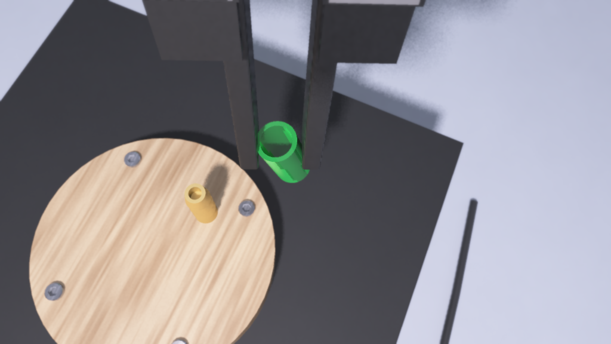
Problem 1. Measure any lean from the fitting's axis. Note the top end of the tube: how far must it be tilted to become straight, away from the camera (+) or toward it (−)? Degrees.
2°

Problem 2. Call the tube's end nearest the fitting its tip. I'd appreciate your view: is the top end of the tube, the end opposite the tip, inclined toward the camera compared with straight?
Yes

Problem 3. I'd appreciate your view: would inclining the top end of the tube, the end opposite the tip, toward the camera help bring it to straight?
No

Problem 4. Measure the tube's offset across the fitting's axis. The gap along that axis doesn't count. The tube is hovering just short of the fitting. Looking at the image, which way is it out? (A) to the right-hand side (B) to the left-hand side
A

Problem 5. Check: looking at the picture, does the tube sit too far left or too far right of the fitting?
Too far right

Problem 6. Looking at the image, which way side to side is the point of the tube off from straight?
Right

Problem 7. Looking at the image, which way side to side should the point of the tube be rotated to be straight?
Left
